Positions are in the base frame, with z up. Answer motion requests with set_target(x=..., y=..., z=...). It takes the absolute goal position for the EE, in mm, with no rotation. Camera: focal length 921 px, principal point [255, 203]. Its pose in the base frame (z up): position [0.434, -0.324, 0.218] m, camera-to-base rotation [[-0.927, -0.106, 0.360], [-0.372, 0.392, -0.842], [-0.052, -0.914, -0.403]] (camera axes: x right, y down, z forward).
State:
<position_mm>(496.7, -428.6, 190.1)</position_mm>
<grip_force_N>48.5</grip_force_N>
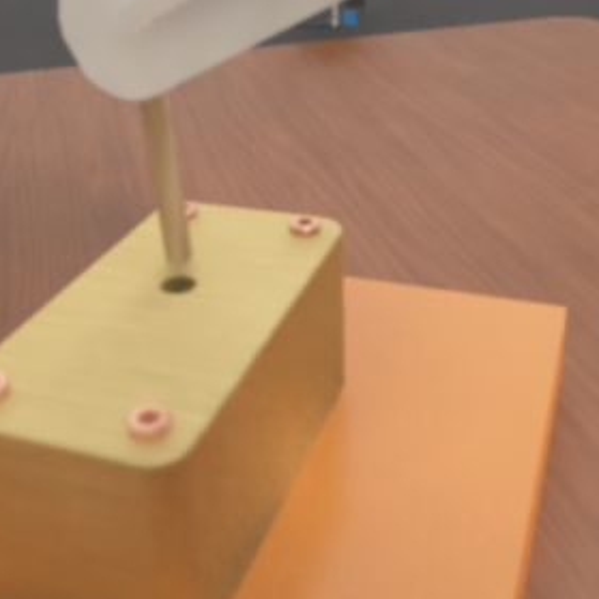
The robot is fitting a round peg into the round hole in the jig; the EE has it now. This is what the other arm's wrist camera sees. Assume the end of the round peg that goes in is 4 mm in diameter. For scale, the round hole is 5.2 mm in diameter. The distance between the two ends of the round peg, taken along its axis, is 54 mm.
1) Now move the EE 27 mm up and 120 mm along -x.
set_target(x=376.7, y=-428.6, z=217.1)
